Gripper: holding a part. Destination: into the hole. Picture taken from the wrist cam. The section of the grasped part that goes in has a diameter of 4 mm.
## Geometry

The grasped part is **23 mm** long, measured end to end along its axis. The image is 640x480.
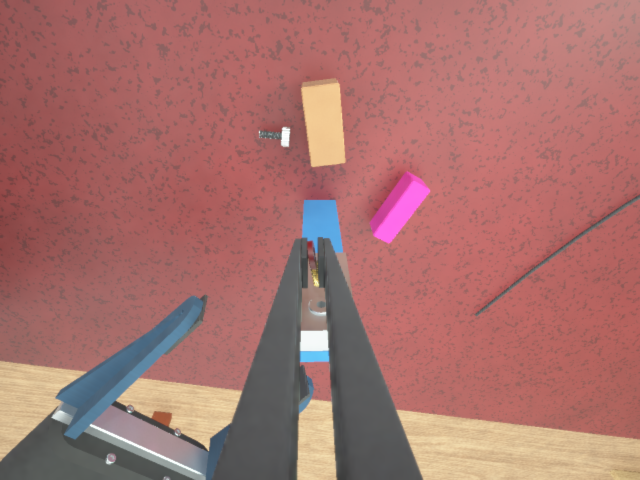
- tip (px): (318, 283)
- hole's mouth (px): (321, 304)
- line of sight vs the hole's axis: 48 degrees
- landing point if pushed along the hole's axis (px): (318, 302)

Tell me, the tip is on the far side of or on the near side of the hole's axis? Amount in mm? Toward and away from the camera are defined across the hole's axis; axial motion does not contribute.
far side, 1.5 mm

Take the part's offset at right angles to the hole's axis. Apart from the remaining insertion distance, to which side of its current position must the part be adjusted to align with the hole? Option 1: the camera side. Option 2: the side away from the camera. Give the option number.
1

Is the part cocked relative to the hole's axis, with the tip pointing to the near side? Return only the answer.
no

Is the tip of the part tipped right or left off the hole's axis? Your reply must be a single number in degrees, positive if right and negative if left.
9
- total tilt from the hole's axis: 9 degrees
